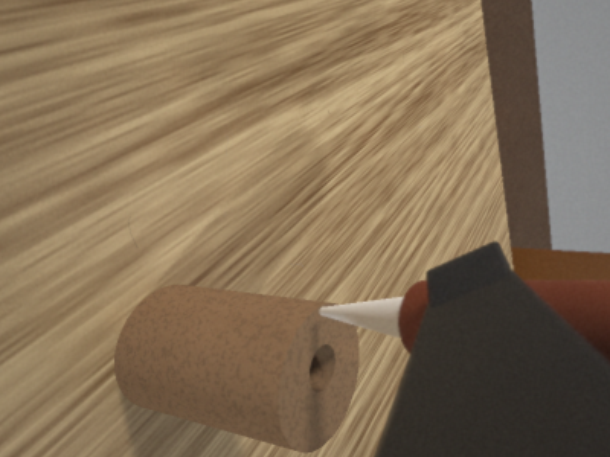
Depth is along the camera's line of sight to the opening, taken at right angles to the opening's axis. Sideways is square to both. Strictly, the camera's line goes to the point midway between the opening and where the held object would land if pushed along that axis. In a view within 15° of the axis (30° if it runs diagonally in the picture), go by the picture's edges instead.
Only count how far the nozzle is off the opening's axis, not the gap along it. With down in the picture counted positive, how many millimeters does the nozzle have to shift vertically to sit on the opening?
13 mm
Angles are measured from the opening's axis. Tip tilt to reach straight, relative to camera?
21° toward the camera.
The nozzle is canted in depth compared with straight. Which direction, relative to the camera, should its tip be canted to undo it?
Toward the camera
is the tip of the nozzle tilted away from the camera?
yes
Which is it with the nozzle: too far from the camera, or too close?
Too close to the camera, 10 mm.
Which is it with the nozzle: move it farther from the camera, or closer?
Move it farther from the camera, 10 mm.
